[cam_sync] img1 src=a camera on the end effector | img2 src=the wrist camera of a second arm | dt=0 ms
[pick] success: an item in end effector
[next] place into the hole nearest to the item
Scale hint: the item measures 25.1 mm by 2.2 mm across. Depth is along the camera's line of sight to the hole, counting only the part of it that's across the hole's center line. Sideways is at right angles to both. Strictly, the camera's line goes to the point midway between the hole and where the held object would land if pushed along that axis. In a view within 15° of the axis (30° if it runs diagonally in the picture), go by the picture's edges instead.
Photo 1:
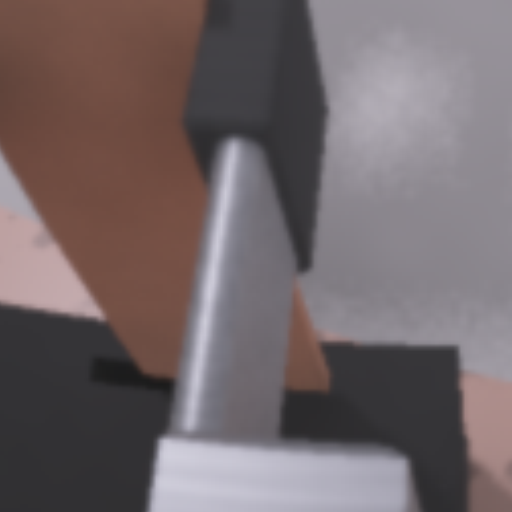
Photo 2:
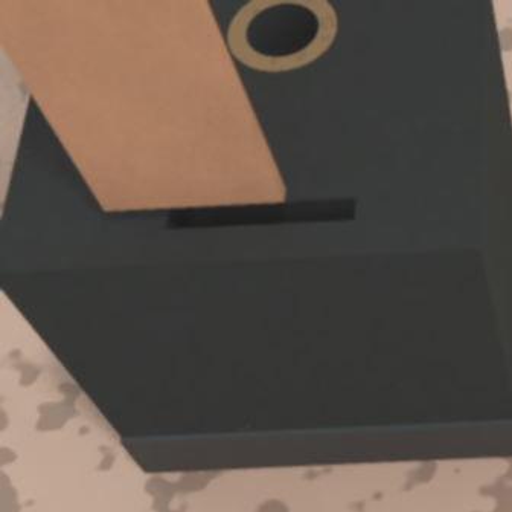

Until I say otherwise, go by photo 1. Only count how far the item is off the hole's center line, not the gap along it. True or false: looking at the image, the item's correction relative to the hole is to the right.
False
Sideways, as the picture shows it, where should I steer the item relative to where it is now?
Further left
